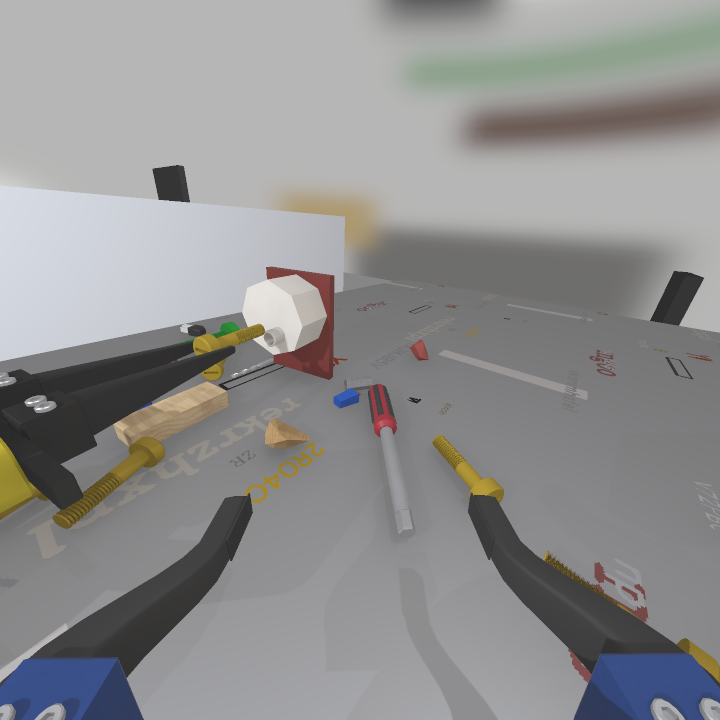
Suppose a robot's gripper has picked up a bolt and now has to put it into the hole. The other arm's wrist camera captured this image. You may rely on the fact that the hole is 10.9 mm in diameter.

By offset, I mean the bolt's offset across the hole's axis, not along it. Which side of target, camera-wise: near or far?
Near.
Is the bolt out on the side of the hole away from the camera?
No
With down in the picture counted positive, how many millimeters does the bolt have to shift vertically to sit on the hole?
9.7 mm
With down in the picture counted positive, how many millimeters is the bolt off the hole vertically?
-9.7 mm
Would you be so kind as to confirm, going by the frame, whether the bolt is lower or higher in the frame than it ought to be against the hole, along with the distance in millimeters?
Higher, 9.7 mm
